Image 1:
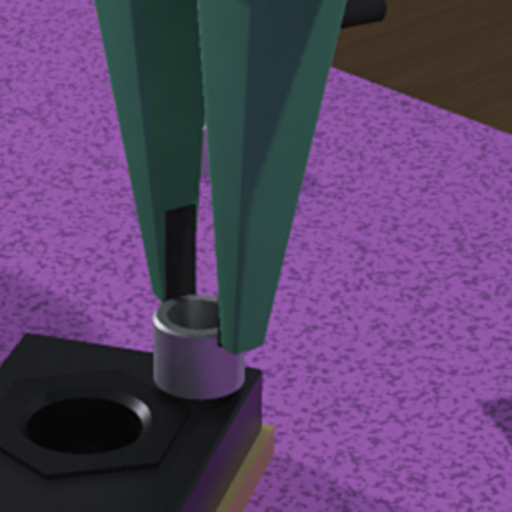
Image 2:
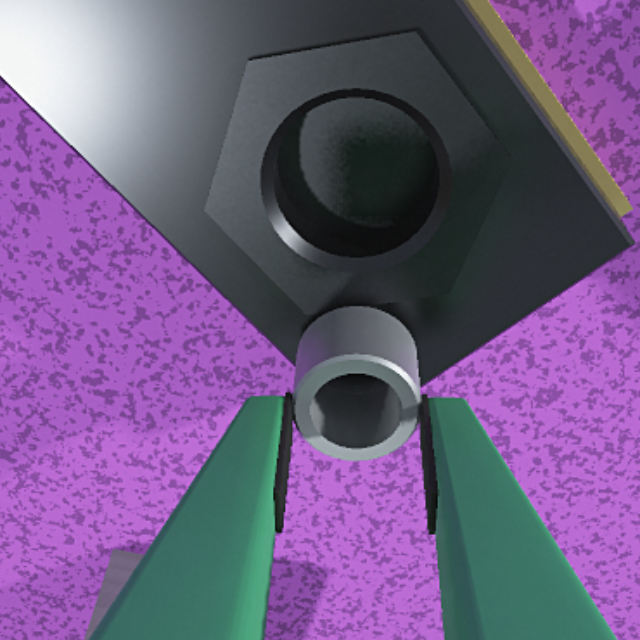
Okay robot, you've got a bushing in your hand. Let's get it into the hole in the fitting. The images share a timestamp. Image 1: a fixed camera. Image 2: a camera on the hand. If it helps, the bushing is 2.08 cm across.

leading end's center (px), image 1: (199, 376)
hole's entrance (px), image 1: (84, 419)
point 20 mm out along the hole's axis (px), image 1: (82, 340)
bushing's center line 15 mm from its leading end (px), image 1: (199, 318)
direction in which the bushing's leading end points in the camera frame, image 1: [0.03, 0.92, 0.38]
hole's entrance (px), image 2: (356, 186)
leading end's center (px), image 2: (356, 359)
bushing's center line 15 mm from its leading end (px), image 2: (356, 408)
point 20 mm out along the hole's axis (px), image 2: (355, 239)
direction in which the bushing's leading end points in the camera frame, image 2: [0.00, -0.56, 0.83]
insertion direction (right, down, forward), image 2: [0.00, -0.56, 0.83]
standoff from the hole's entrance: 2 mm
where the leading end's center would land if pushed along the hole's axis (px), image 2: (356, 354)
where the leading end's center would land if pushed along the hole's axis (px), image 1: (199, 383)
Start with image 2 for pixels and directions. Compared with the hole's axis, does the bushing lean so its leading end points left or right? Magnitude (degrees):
0°
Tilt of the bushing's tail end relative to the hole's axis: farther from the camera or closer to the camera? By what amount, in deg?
0°
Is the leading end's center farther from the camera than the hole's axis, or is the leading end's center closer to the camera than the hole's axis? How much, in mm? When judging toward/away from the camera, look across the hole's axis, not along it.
farther, 31 mm
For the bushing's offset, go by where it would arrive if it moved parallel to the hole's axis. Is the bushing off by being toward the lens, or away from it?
Away from the lens, 31 mm.
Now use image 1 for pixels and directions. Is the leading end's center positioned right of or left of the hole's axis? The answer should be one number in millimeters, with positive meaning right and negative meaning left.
26
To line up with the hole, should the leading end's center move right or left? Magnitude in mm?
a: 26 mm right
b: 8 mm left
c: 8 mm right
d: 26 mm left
d
